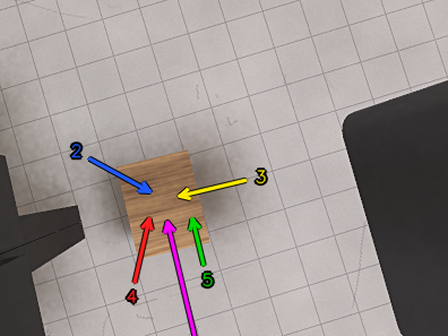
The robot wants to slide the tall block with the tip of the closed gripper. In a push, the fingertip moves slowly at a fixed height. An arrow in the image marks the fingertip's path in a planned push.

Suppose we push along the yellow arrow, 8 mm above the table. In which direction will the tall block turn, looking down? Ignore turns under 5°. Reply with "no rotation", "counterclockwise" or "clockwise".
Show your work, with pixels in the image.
The push goes from (245, 180) to (179, 196).
In the image, it goes mostly left.
The center of mass is at (162, 201).
The push's line passes through the center of mass.
Pushing left, through the center of mass, slides it with almost no turn.
Answer: no rotation
